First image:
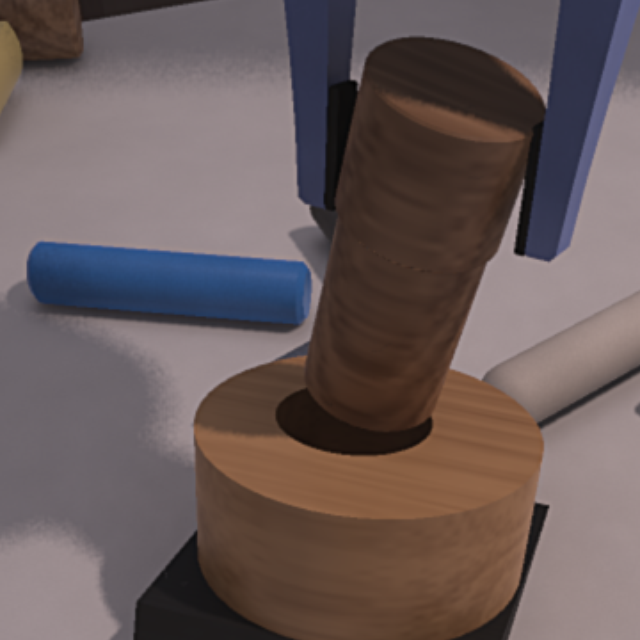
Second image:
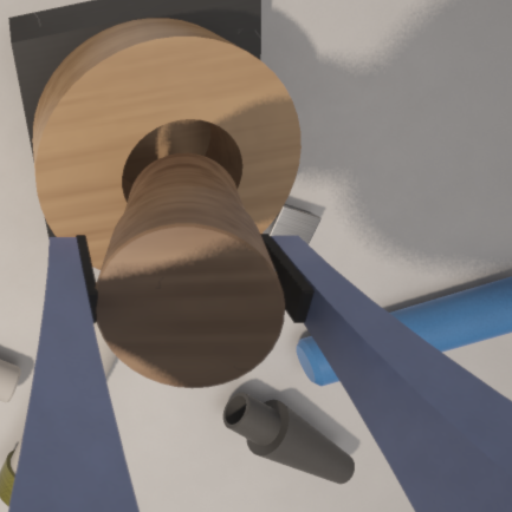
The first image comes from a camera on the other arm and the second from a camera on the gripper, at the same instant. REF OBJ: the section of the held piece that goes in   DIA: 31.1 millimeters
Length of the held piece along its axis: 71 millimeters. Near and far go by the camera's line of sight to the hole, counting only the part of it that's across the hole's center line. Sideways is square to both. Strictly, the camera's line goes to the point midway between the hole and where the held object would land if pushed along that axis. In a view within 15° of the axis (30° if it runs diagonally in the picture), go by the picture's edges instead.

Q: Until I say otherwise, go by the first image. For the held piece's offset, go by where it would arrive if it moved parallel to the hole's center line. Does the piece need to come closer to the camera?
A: Yes.
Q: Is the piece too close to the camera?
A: No.
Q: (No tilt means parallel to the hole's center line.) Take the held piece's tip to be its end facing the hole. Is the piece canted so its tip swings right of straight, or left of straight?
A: Left
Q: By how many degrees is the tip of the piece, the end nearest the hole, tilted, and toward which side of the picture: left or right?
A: 9° to the left
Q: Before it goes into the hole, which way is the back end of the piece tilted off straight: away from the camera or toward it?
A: The back end is tilted 15° toward the camera.
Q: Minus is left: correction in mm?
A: -3 mm
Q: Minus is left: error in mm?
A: 3 mm
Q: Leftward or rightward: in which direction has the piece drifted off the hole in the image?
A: Rightward
